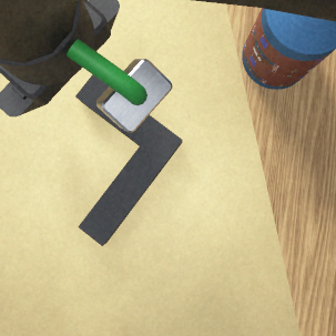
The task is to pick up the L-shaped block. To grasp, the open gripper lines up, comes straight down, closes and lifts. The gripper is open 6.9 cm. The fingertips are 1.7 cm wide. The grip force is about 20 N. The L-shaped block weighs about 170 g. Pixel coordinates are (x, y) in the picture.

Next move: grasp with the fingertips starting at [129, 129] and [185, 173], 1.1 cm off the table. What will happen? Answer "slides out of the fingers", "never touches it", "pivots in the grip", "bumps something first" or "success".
bumps something first
